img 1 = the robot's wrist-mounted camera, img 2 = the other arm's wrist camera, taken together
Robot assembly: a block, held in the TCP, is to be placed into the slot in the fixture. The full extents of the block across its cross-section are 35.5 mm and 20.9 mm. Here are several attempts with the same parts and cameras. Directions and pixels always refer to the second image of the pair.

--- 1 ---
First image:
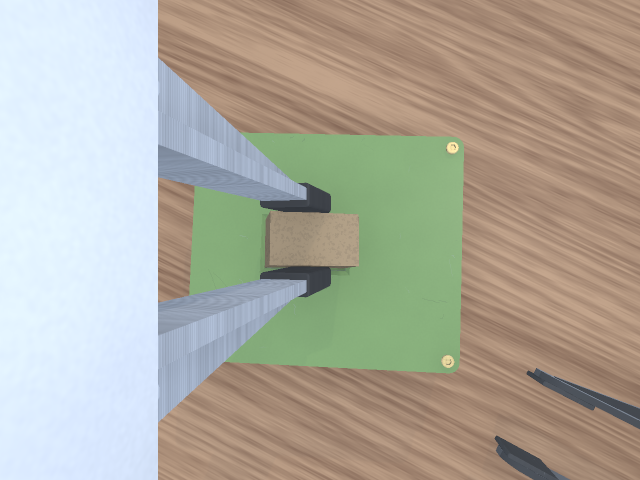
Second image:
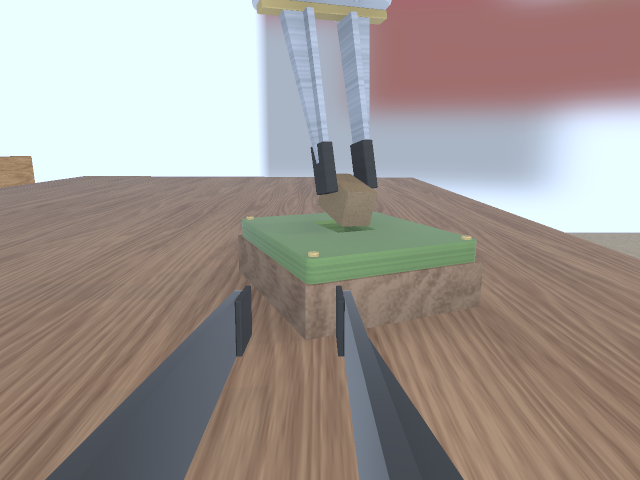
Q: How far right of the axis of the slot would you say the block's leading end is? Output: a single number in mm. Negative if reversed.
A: 0.1
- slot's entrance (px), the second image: (342, 225)
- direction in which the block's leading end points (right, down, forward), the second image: [-0.18, 0.89, 0.42]

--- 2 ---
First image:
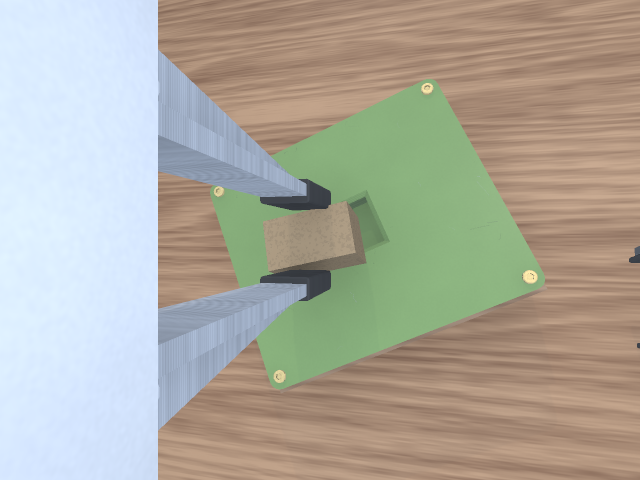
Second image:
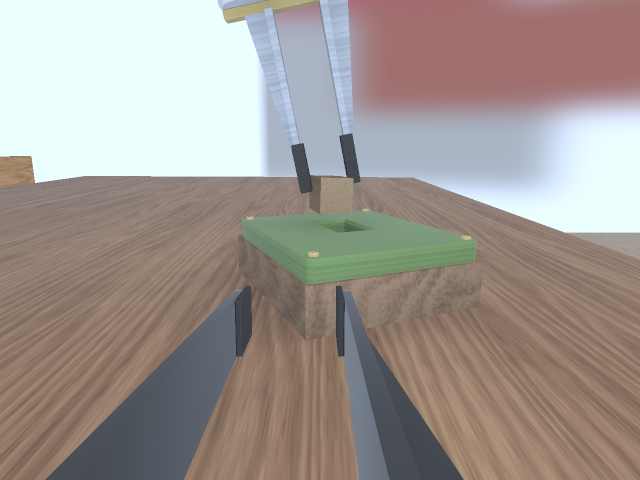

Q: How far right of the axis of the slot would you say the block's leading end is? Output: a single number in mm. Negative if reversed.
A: -8.8
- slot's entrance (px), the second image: (342, 225)
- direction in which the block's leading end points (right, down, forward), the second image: [-0.03, 0.98, 0.18]

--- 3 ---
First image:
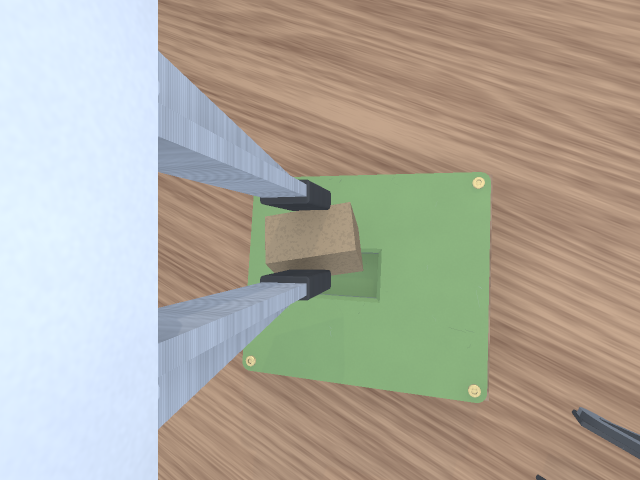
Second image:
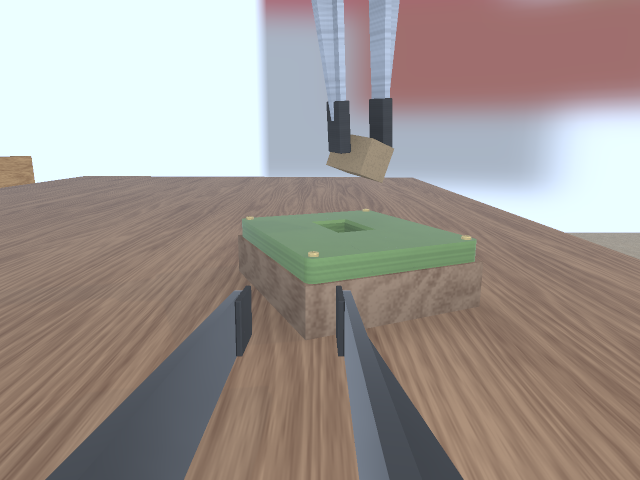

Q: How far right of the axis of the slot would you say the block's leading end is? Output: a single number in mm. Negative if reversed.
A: 6.8
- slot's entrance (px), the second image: (342, 225)
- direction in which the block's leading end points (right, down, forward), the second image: [-0.32, 0.94, 0.12]
